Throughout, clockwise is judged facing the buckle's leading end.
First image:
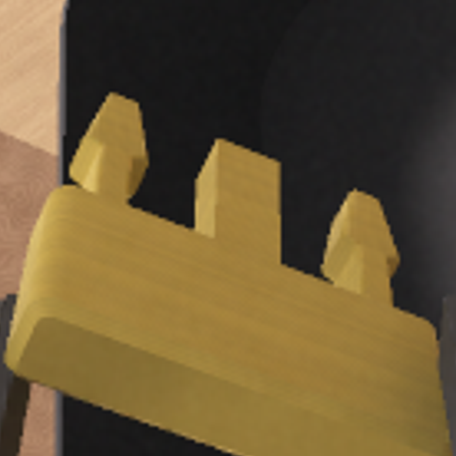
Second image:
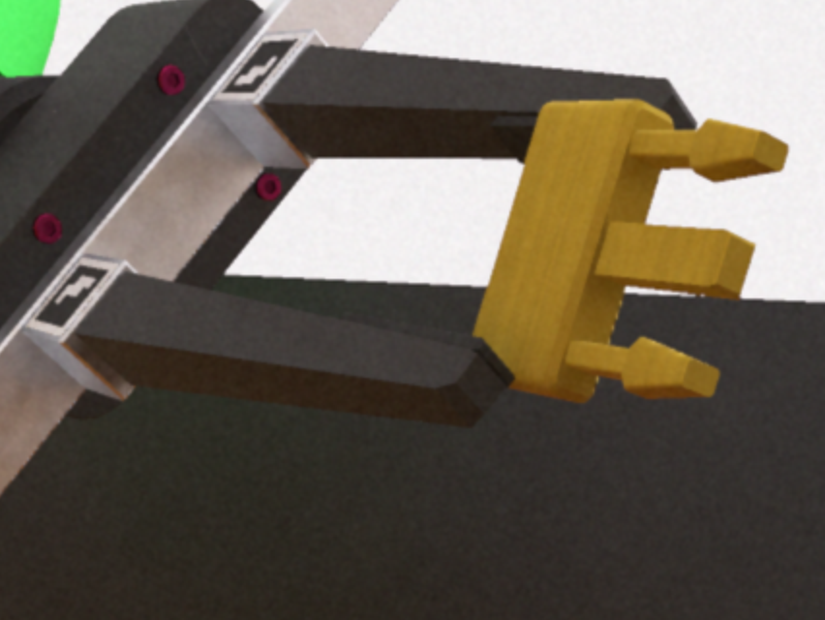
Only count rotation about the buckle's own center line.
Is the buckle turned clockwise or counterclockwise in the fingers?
counterclockwise
